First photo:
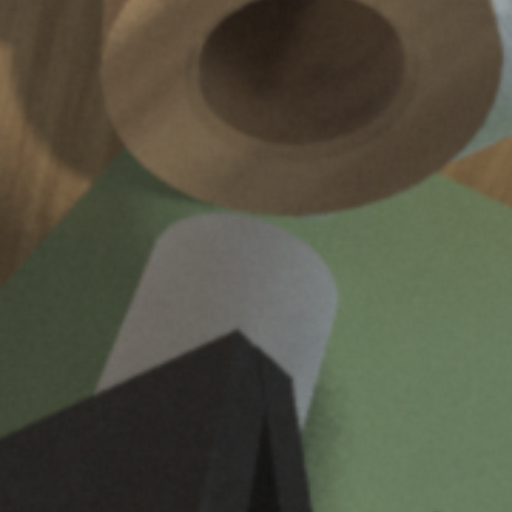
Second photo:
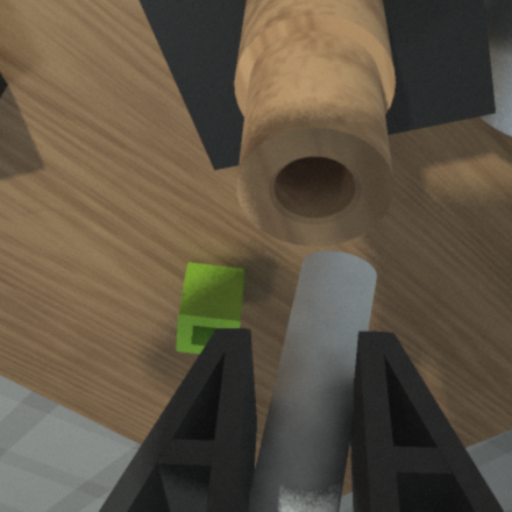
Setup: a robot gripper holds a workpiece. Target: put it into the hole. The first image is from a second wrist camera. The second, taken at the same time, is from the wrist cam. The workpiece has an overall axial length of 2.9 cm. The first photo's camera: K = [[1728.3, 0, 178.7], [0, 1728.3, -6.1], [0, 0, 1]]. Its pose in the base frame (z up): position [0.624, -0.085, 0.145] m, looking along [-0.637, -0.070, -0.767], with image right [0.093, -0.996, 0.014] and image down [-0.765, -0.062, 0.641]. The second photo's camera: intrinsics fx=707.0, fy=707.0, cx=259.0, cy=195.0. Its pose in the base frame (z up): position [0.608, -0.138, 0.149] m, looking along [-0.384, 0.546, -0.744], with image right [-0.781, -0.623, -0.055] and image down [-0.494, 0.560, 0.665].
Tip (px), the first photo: (243, 282)
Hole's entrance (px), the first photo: (301, 78)
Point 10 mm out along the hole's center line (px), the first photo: (318, 243)
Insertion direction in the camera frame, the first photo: [-0.01, -0.64, 0.77]
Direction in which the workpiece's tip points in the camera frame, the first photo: [0.28, -0.60, 0.75]
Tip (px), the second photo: (339, 270)
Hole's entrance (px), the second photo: (314, 191)
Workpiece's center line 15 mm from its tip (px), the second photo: (314, 397)
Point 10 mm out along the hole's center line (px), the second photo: (315, 253)
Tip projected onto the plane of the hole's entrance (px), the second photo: (337, 225)
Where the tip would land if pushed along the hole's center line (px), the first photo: (236, 164)
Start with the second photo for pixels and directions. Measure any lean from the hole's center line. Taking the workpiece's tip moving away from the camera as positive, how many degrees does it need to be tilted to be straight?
13°
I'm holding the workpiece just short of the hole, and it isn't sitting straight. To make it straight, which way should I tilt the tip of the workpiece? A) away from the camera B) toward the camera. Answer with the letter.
A
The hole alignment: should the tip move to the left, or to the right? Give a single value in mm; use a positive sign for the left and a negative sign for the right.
2.6
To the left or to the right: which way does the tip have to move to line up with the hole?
Left
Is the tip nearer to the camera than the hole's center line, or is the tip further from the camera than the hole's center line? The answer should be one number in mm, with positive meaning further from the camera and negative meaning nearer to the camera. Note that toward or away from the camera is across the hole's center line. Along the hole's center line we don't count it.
5.6
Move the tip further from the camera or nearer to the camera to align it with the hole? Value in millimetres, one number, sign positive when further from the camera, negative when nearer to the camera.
-5.6
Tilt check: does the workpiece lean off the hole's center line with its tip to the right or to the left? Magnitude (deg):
11° right
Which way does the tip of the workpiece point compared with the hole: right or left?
Right
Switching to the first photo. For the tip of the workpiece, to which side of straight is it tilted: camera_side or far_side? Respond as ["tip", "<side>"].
["tip", "far_side"]
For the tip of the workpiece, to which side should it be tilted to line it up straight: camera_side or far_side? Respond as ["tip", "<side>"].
["tip", "camera_side"]
